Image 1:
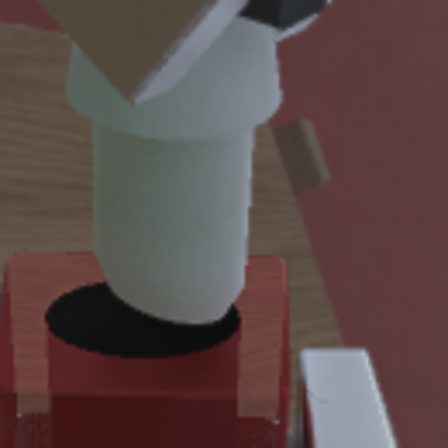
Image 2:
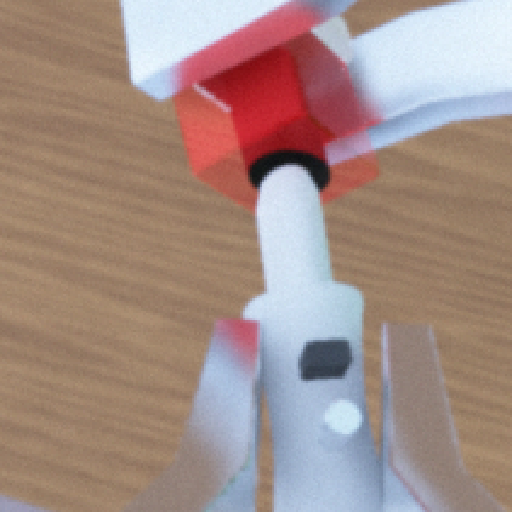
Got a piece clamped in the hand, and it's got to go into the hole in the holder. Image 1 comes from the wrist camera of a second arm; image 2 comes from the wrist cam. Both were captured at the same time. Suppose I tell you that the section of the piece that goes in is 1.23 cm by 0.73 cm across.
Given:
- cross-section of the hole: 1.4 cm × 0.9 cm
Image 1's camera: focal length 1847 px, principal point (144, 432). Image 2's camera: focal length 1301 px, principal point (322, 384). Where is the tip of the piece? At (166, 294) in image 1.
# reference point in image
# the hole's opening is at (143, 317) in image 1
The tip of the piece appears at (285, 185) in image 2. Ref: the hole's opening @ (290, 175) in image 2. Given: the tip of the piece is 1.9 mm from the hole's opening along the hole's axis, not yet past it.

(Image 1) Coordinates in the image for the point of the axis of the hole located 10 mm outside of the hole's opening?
(142, 203)
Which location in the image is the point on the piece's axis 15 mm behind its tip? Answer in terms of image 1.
(172, 100)
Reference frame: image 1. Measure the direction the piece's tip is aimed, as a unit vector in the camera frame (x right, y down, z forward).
[-0.02, 0.81, 0.59]
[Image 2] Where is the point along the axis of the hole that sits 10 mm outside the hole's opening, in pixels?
(311, 247)
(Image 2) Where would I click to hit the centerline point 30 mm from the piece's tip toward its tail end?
(320, 425)
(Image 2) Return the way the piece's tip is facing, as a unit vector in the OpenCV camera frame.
[-0.14, -0.94, 0.31]
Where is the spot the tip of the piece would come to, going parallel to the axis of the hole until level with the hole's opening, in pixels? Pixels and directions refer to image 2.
(281, 172)
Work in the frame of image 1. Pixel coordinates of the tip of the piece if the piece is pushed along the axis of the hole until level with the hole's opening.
(166, 315)
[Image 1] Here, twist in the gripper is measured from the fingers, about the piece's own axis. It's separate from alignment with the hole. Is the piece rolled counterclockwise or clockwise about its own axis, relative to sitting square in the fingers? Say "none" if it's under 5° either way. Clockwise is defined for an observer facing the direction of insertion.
clockwise
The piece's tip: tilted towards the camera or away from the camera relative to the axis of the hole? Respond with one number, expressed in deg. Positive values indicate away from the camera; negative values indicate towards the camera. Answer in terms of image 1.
-6.9
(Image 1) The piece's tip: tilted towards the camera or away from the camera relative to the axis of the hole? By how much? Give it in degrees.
towards, 6.9°
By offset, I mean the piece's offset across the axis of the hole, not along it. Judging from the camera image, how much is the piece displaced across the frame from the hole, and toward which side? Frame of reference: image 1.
1.7 mm toward the right
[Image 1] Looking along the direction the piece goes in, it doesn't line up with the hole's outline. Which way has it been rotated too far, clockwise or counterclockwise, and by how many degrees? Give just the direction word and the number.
clockwise 36.9
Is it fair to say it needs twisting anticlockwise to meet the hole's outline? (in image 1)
Yes
